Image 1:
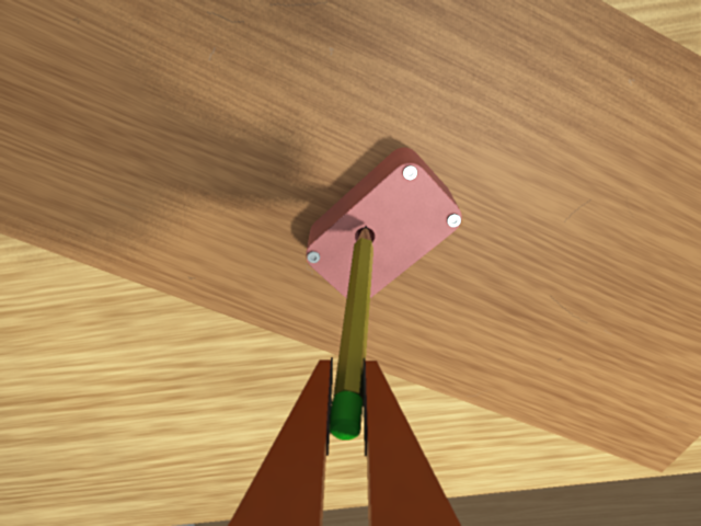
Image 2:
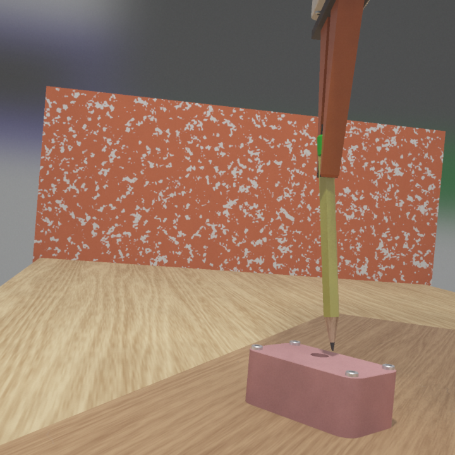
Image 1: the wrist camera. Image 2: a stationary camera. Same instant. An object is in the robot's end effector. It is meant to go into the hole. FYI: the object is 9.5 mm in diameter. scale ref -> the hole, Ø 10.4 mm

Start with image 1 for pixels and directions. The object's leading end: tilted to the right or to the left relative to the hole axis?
Right

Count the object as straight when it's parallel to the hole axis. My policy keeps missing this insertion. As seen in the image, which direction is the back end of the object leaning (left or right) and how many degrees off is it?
Left, 4 degrees

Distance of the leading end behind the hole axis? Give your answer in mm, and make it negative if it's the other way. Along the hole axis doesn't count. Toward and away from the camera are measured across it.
-7

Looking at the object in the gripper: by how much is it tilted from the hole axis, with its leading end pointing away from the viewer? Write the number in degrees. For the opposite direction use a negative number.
-6

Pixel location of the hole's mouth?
[364, 236]

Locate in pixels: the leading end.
[365, 226]

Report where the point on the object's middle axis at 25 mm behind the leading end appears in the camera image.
[363, 253]

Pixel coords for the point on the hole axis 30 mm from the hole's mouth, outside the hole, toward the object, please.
[366, 263]

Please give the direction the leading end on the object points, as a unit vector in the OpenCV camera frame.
[0.08, -0.55, 0.83]

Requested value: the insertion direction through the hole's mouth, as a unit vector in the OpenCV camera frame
[0.01, -0.46, 0.89]

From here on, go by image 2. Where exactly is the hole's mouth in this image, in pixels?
[319, 355]

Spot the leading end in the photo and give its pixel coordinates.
[332, 350]

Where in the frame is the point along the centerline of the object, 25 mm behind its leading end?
[331, 306]

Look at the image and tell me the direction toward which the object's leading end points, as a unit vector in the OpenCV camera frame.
[0.03, 1.00, -0.05]

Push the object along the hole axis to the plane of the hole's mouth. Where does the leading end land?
[332, 356]

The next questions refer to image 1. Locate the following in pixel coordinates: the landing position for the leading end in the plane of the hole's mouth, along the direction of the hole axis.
[365, 223]

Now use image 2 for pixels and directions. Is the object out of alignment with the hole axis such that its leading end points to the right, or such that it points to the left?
Right

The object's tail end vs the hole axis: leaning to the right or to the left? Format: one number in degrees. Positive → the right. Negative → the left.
-7

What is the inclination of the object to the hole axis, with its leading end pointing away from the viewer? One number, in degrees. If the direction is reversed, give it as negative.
-3
